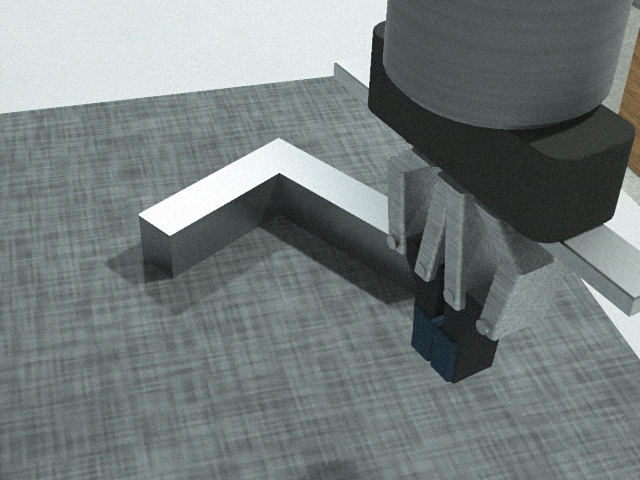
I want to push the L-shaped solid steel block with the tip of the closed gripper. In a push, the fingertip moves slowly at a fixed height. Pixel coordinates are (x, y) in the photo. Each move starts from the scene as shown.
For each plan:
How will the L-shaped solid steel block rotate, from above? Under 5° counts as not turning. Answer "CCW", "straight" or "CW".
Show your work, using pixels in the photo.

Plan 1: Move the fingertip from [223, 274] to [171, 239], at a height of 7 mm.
Center of mass: [293, 213]
Looking along the push, its line passes 51 mm left of the center of mass.
Pushing on the left turns it clockwise.
Answer: CW

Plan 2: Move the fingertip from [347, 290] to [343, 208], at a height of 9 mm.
Center of mass: [293, 213]
Looking along the push, its line passes 25 mm right of the center of mass.
Pushing on the right turns it counterclockwise.
Answer: CCW

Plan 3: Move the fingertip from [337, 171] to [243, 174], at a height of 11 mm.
Center of mass: [293, 213]
Looking along the push, its line passes 38 mm right of the center of mass.
Pushing on the right turns it counterclockwise.
Answer: CCW

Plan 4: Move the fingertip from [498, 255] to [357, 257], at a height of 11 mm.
Center of mass: [293, 213]
Looking along the push, its line passes 33 mm left of the center of mass.
Pushing on the left turns it clockwise.
Answer: CW

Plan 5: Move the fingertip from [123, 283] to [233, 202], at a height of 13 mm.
Center of mass: [293, 213]
Looking along the push, its line passes 29 mm left of the center of mass.
Pushing on the left turns it clockwise.
Answer: CW
